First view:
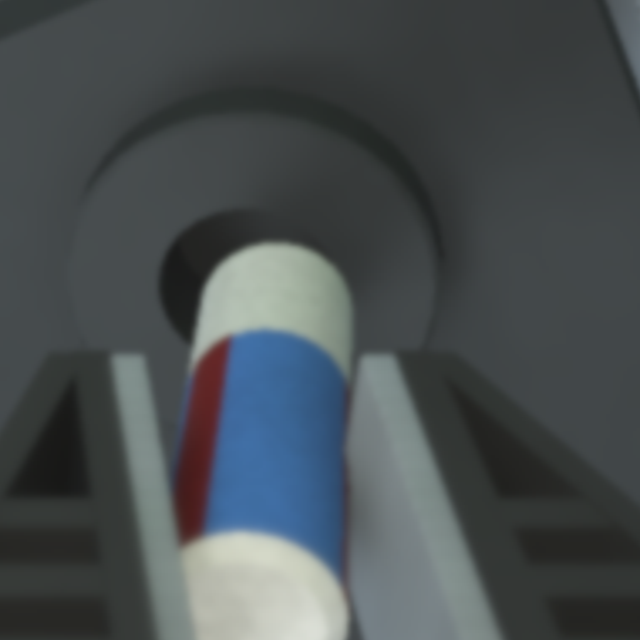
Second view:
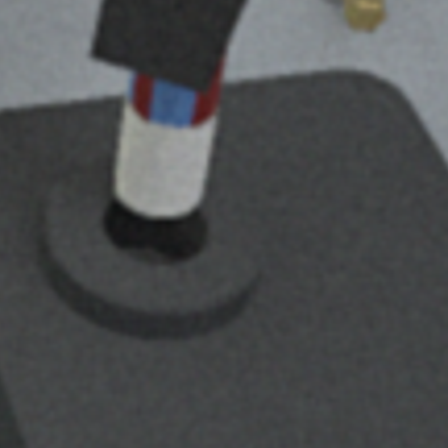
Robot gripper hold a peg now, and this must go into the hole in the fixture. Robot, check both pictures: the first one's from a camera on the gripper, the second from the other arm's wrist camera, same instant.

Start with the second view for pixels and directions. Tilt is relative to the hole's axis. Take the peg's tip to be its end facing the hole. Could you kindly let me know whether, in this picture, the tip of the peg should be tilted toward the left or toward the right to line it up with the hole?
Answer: The tip should be tilted toward the left.
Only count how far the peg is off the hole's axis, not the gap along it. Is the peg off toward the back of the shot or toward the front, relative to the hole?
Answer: Toward the back
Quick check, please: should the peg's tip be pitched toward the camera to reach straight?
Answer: No
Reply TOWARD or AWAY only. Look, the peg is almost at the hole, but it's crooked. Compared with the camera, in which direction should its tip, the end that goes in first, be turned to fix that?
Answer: AWAY
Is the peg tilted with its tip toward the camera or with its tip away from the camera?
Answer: It's tilted 2° with its tip toward the camera.
